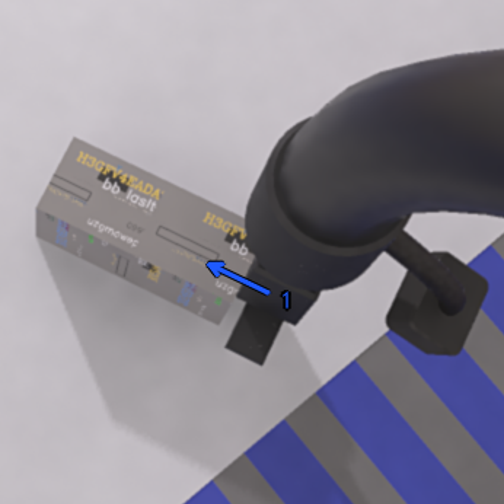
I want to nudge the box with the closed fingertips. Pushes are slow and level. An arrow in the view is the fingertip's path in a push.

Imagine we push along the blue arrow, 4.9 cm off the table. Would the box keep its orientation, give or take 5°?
Yes
